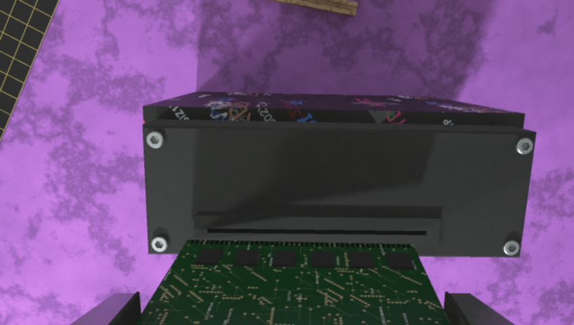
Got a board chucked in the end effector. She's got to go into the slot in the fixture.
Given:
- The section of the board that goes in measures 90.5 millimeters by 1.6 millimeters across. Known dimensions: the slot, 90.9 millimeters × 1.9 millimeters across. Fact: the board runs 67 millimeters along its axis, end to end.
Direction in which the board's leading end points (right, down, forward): [0.05, -0.28, 0.96]
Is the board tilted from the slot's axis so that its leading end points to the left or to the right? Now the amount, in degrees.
5° right
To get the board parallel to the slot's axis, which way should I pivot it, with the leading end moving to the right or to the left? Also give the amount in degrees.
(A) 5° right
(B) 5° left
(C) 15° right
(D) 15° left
B
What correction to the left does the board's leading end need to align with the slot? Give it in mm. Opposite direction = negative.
-8.4
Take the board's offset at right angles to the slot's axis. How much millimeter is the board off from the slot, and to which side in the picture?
8.4 mm to the left
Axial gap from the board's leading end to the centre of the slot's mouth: 5.5 mm
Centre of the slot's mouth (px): (317, 231)
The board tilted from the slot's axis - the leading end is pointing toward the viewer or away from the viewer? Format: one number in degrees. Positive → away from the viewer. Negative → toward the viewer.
-3
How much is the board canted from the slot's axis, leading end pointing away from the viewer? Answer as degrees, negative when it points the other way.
-3
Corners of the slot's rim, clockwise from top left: (212, 228), (422, 230), (421, 235), (212, 232)
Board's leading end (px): (298, 243)
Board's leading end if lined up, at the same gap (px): (319, 236)
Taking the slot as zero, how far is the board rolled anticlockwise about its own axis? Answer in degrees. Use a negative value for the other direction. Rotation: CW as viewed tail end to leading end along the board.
1
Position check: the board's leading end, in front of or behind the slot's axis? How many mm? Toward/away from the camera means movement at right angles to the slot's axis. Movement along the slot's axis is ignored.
1.4 mm behind
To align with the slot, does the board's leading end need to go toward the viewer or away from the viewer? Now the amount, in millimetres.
1.4 mm toward
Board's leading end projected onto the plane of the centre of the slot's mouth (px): (298, 238)
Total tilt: 6°
